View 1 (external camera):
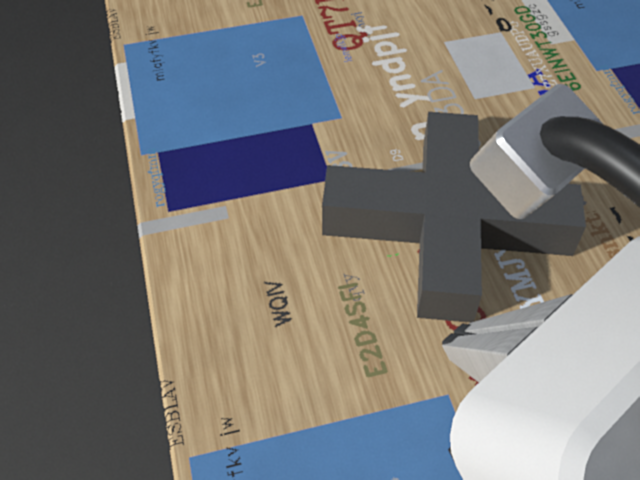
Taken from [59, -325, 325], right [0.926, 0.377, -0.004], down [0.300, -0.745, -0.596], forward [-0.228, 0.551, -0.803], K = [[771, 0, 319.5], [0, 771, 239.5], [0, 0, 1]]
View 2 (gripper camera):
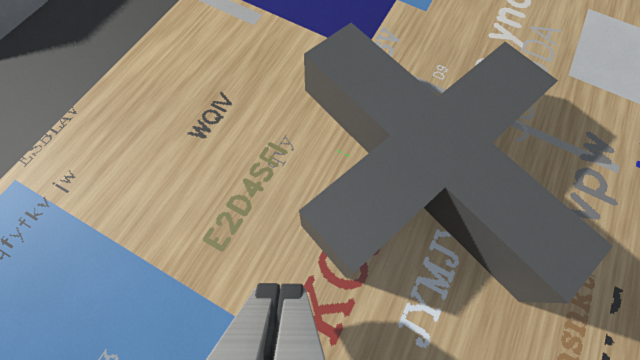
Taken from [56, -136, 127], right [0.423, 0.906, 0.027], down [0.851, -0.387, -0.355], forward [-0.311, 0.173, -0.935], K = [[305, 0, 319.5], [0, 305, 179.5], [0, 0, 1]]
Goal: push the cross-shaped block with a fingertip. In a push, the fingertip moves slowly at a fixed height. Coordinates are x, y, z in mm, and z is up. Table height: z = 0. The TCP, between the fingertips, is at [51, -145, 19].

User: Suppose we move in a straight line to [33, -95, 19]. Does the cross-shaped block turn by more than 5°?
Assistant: No
